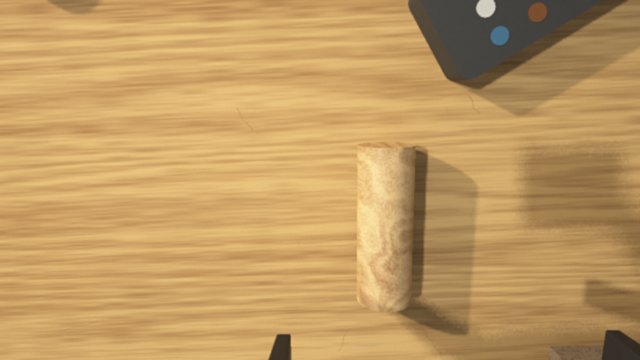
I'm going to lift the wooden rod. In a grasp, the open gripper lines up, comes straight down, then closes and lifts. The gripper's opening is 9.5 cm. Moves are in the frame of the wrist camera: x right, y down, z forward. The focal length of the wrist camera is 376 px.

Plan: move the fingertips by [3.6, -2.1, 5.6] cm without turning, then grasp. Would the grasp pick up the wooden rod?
No.

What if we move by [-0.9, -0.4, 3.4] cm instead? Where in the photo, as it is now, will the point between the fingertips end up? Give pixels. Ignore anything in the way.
[395, 301]

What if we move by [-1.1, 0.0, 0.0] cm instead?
[410, 350]

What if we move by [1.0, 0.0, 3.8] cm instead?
[440, 308]

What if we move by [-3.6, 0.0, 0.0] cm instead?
[330, 350]

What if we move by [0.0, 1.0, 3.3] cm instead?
[418, 337]

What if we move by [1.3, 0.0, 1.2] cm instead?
[473, 334]

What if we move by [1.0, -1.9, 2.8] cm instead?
[449, 266]
